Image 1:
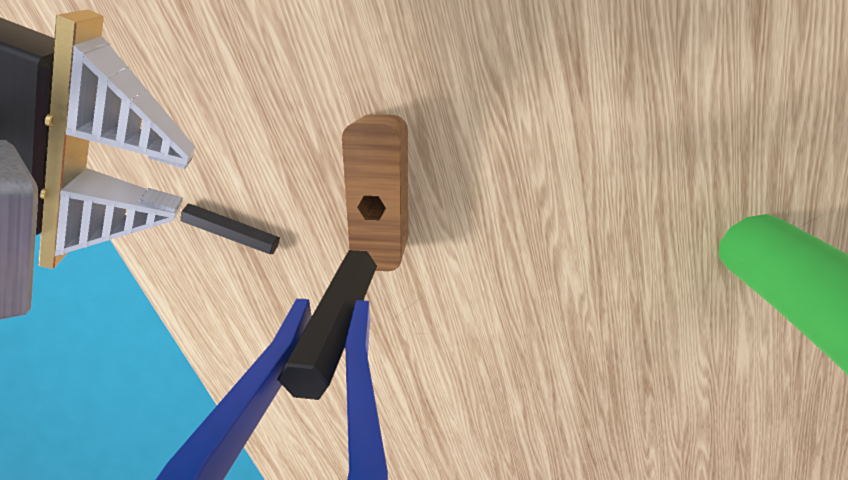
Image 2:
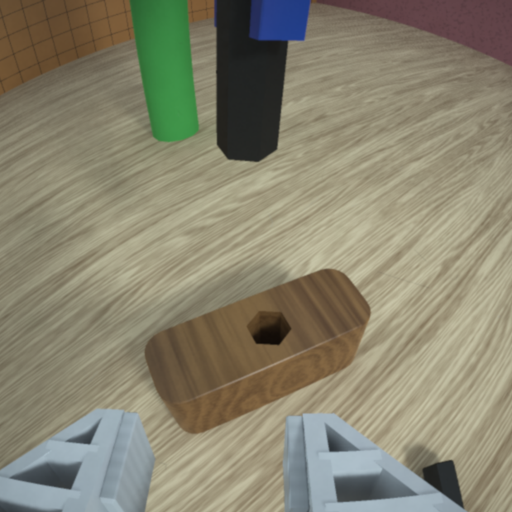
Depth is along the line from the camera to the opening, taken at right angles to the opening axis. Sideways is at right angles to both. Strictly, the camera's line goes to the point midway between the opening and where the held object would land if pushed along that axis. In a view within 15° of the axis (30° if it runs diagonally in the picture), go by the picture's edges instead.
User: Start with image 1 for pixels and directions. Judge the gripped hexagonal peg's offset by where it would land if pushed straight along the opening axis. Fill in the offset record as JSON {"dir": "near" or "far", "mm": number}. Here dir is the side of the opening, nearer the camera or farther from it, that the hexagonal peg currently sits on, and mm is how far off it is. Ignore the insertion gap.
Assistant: {"dir": "near", "mm": 7.2}

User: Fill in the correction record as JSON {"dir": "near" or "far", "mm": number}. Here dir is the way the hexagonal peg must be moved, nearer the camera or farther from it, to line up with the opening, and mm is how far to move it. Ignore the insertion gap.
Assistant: {"dir": "far", "mm": 7.2}

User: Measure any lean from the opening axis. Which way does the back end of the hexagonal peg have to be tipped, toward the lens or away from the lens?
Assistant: Toward the lens

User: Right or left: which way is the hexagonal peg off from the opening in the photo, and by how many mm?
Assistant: Right, 9.3 mm
